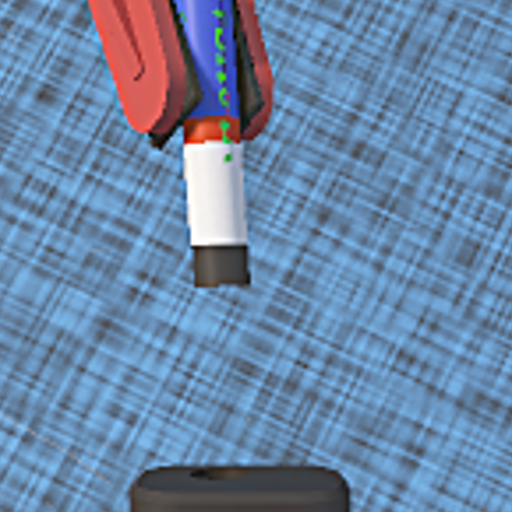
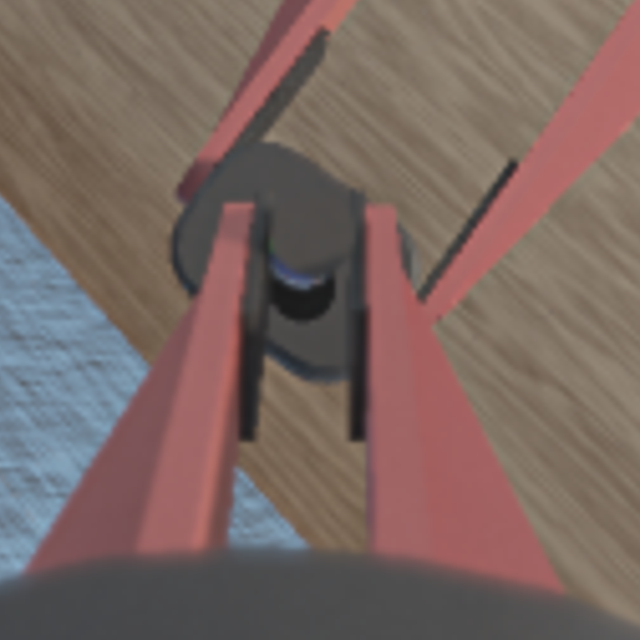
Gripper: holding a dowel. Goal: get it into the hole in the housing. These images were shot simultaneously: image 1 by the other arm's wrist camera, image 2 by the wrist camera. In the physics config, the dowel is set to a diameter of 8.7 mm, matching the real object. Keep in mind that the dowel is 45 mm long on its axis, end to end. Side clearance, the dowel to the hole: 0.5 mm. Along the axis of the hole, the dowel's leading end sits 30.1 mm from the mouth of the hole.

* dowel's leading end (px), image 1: (222, 286)
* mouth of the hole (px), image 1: (219, 474)
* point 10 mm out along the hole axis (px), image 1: (218, 413)
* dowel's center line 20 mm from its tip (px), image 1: (212, 152)
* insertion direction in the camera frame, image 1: [-0.01, 0.97, 0.24]
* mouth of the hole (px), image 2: (302, 288)
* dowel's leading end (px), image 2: (302, 253)
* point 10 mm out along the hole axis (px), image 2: (302, 282)
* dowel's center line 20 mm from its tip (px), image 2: (306, 245)
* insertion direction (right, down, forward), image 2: [-0.10, 0.17, 0.98]
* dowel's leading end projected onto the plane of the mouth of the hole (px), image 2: (302, 276)
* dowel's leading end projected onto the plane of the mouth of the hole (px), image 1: (225, 475)

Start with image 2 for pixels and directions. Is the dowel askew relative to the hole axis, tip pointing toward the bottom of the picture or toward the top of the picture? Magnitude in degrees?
3.8° up

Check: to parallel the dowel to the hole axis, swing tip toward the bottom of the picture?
yes
